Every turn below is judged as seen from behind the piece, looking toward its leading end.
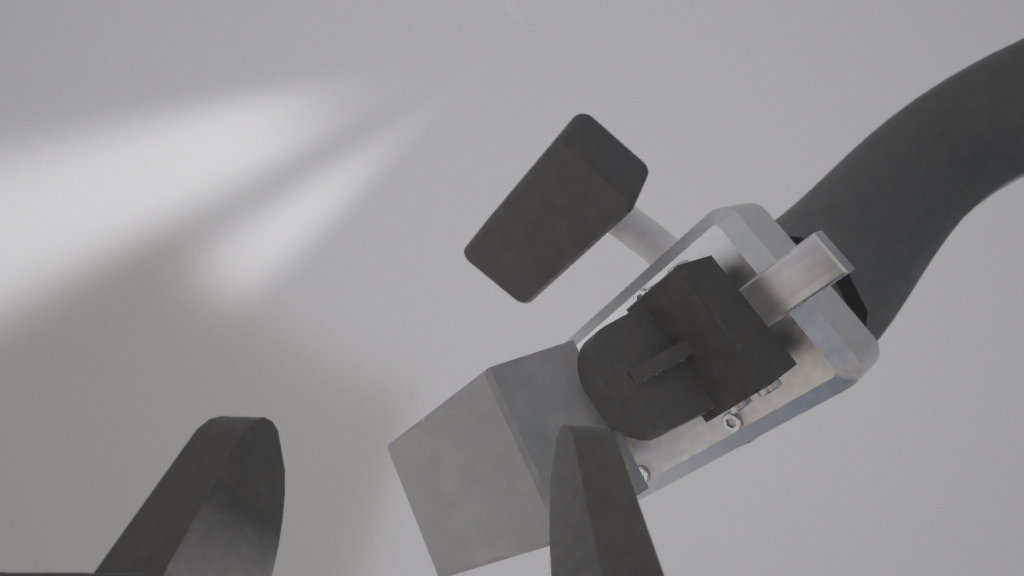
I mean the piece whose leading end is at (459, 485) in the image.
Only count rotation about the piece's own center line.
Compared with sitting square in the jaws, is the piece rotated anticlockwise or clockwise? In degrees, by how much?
anticlockwise, 6°

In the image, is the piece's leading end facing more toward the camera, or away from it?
toward
